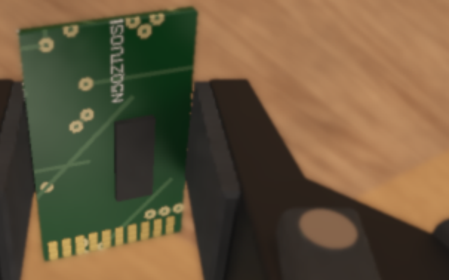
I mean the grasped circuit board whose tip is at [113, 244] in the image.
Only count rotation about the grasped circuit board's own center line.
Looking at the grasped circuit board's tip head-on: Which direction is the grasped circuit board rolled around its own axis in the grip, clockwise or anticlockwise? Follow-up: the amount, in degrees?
Clockwise, 16°
